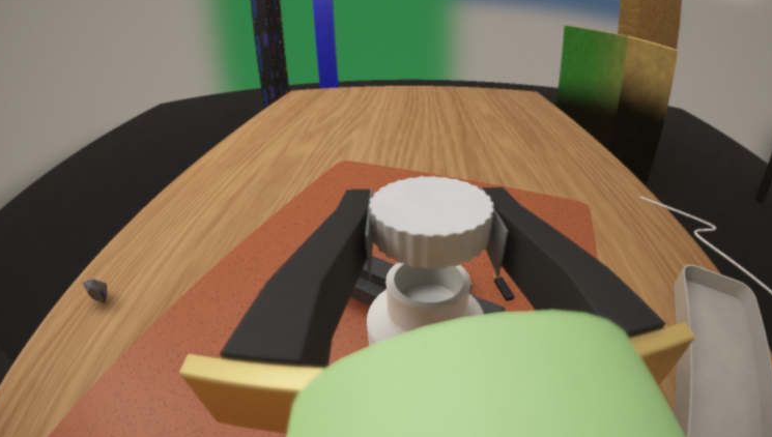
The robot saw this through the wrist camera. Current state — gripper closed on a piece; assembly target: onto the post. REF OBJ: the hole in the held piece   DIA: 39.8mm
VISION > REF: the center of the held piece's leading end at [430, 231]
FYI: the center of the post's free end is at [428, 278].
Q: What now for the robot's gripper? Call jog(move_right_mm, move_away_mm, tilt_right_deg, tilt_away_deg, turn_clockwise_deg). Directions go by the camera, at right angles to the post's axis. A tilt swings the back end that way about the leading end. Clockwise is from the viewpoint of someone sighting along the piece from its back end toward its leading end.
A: jog(0.1, 9.1, 1, 1, 0)
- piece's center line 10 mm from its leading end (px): [431, 208]
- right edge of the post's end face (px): [469, 280]
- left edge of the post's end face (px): [388, 276]
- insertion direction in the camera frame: [0.02, 0.88, 0.47]
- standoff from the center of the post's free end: 30.6 mm
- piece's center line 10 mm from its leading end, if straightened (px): [431, 207]
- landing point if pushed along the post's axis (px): [427, 292]
